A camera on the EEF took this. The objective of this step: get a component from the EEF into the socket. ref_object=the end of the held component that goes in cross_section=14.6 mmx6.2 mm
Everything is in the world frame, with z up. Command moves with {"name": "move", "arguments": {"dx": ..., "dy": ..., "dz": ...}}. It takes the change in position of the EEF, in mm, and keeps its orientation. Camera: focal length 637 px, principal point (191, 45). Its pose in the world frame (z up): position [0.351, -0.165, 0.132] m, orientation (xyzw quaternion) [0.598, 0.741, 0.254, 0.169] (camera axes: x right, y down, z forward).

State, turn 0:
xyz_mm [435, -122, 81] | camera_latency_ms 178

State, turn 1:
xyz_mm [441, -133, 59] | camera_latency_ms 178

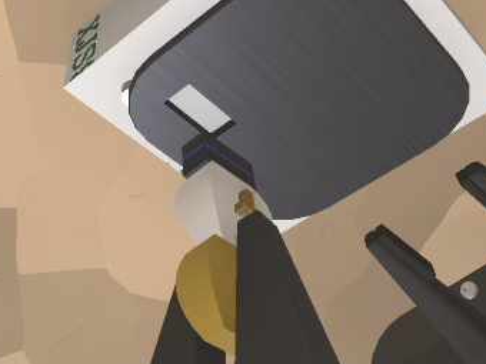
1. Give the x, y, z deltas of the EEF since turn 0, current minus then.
[6, -11, -22]
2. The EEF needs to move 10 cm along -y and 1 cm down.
{"name": "move", "arguments": {"dx": 0, "dy": -100, "dz": -10}}
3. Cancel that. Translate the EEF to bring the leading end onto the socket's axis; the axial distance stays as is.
{"name": "move", "arguments": {"dx": -1, "dy": -3, "dz": 0}}
